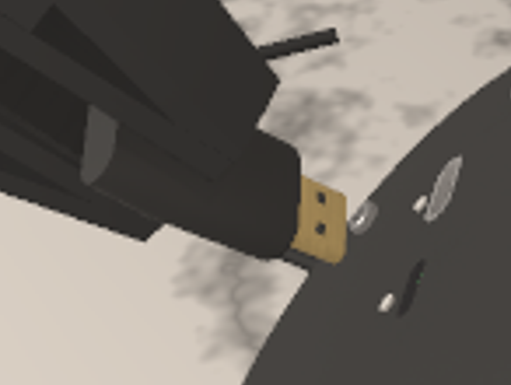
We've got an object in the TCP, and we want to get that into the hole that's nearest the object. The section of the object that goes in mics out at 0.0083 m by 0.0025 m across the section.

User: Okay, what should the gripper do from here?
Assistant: Tilt the object's rear end 11 deg up in the image and 17 deg away from the camera, pivoting on its tip. Roll it 3 deg counterclockwise, as seen from its rear end. Move the object 0.8 mm down in the image. Then slide it straight in.
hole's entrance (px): (411, 288)
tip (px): (339, 229)
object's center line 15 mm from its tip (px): (209, 173)
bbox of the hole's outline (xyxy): [397, 259, 425, 317]
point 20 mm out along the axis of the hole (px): (252, 177)
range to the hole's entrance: 13.2 cm
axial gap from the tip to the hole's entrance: 10.0 mm
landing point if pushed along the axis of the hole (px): (415, 282)
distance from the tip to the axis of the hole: 0.8 mm
